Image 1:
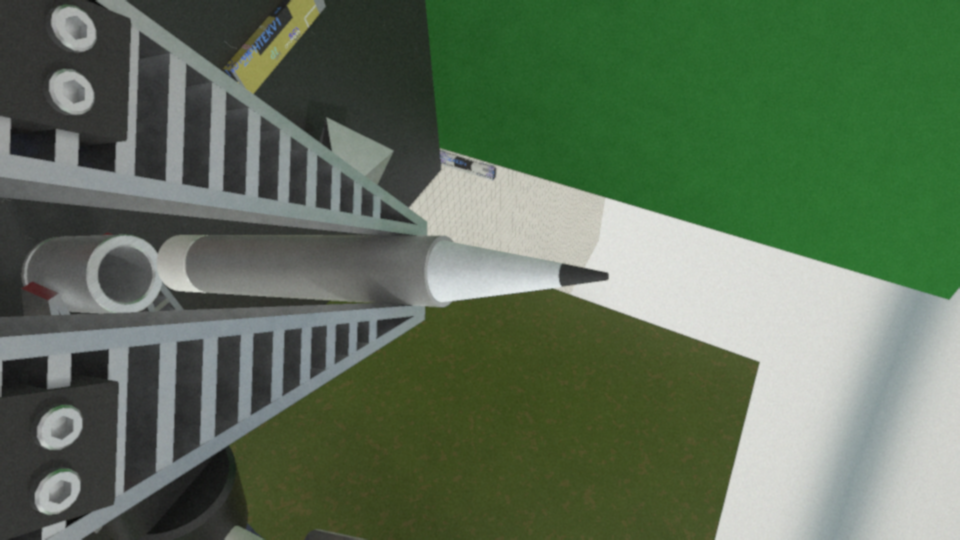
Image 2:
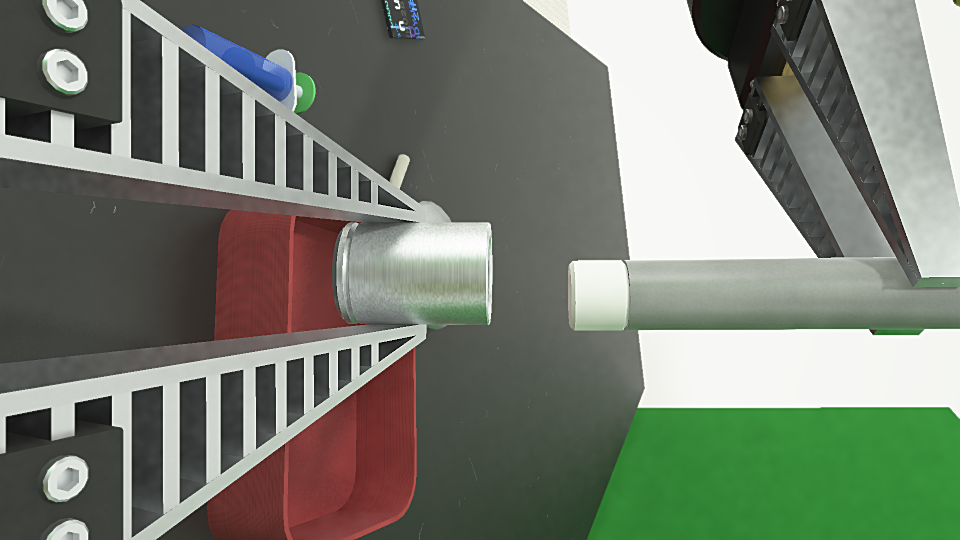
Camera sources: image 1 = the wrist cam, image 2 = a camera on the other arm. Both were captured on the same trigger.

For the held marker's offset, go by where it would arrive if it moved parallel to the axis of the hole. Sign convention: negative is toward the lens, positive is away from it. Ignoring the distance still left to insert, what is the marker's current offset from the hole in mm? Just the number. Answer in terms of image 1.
4

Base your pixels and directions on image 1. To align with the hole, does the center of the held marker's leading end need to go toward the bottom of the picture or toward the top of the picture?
down

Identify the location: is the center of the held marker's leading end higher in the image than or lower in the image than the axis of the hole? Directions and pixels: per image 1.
higher

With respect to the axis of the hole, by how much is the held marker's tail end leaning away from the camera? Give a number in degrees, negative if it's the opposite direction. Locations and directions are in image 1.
0

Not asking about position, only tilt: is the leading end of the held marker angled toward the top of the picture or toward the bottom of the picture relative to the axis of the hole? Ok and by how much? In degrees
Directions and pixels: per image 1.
1° up

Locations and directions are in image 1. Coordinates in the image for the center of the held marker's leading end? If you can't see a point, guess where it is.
(180, 262)

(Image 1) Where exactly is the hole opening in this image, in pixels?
(127, 274)

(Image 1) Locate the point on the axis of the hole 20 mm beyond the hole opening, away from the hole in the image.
(165, 274)

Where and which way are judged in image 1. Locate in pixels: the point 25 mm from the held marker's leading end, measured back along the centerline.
(232, 264)

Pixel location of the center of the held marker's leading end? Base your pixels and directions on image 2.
(569, 295)

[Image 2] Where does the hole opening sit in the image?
(490, 273)

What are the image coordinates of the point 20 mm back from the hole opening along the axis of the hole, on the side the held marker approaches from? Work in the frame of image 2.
(563, 274)

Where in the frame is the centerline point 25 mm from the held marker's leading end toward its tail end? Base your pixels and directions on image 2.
(663, 294)

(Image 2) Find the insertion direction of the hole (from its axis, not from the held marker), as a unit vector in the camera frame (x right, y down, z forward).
[-1.00, 0.00, 0.06]

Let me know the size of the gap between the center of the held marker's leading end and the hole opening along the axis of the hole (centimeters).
2.2

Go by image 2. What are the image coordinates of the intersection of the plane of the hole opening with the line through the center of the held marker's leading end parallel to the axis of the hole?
(490, 295)

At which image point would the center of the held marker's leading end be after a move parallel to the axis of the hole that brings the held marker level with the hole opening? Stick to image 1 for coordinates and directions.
(139, 263)
